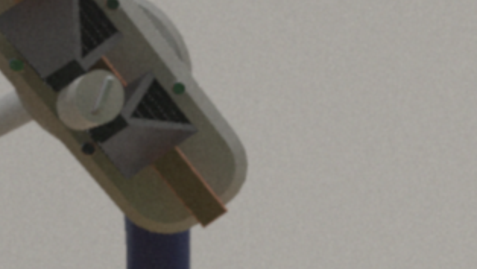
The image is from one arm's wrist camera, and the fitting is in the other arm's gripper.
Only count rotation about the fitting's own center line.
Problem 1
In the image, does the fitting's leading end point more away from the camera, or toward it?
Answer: Toward
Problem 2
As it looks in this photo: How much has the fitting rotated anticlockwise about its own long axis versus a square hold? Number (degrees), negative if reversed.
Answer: 31.3
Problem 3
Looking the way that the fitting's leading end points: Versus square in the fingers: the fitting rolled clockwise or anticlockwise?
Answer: Clockwise
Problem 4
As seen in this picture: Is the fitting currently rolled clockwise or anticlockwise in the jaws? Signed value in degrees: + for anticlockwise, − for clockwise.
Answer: 31.3
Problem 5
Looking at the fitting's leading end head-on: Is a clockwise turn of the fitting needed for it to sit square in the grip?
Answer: Yes
